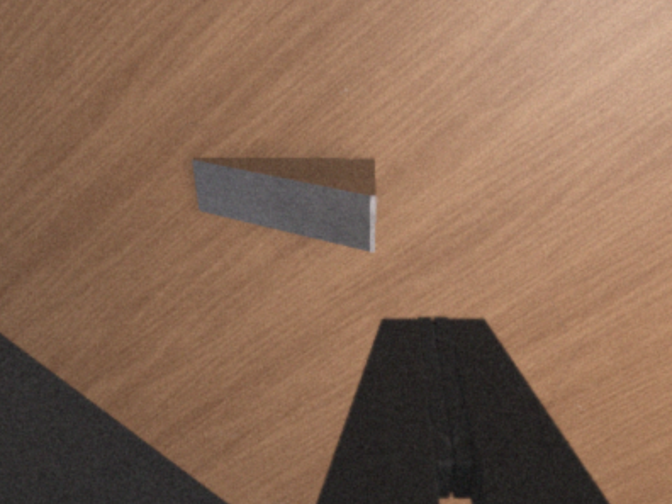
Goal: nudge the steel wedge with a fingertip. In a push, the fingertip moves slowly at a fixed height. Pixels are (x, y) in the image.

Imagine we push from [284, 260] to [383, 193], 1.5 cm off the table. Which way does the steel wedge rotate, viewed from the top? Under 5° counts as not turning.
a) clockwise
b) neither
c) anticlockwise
c
